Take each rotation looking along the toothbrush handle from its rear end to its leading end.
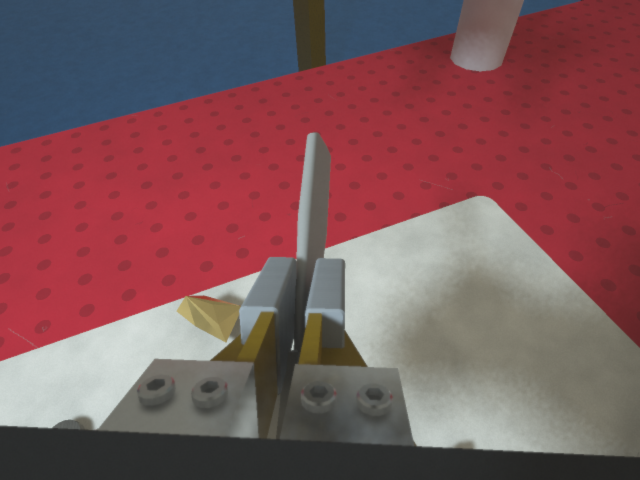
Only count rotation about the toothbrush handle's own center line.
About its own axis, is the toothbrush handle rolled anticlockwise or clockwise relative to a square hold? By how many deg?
24.9° anticlockwise
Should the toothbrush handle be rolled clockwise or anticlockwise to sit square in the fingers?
Clockwise
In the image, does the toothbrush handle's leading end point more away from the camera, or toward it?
Away
